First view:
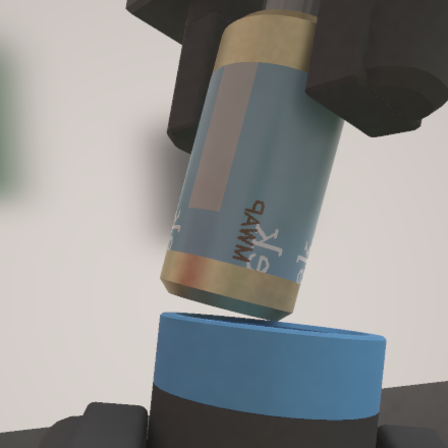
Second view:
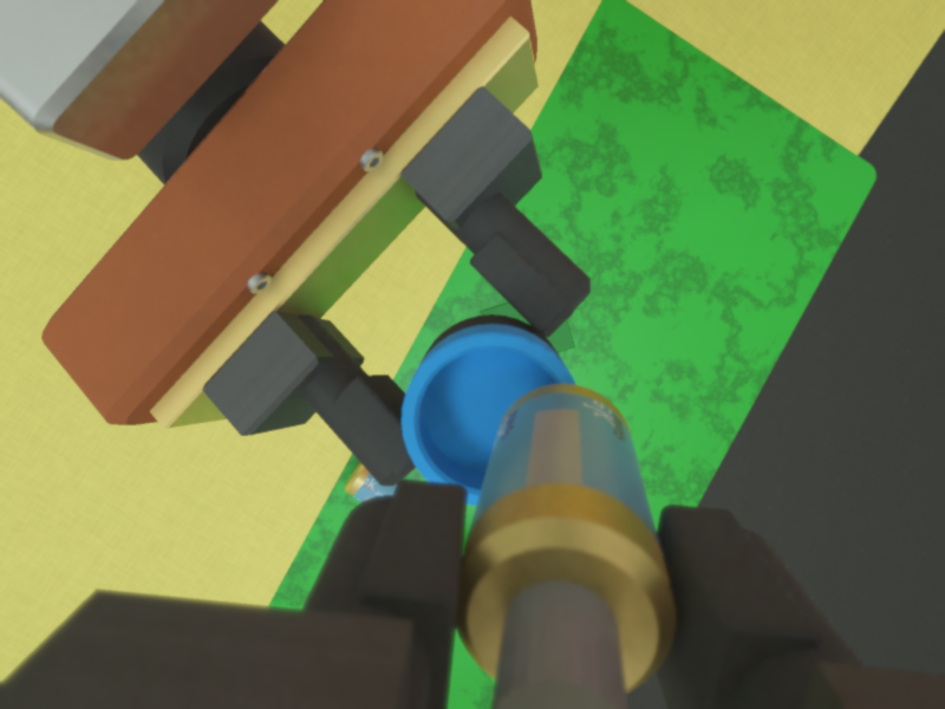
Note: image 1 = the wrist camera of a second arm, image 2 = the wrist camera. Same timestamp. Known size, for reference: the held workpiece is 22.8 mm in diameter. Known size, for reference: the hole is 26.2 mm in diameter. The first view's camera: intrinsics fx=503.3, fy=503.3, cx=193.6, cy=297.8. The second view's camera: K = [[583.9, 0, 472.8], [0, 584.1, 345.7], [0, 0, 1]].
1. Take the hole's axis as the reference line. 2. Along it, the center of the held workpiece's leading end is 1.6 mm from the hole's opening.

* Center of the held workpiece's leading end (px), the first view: [222, 306]
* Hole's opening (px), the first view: [269, 323]
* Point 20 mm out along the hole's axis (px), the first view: [284, 187]
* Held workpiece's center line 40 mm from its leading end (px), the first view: [284, 71]
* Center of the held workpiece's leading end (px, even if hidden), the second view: [563, 442]
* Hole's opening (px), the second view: [492, 423]
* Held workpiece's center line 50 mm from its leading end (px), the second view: [559, 670]
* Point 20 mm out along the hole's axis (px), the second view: [494, 467]
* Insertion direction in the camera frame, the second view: [0.02, -0.18, 0.98]
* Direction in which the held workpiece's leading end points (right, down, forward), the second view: [0.15, -0.26, 0.95]
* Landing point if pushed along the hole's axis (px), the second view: [562, 439]
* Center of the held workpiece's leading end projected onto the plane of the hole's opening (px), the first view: [221, 316]
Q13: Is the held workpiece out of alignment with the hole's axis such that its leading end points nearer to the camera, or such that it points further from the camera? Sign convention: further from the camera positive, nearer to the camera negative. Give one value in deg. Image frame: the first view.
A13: +1
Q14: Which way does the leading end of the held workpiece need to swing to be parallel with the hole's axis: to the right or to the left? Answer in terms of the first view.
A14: Right
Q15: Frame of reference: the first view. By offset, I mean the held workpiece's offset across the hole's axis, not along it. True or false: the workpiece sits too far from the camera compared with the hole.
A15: True
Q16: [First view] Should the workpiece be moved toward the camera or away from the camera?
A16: toward the camera
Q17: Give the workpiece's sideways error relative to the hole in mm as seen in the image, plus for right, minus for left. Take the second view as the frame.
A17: +11.3 mm
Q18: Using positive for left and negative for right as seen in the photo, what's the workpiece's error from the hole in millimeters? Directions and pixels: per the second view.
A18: -11.3 mm
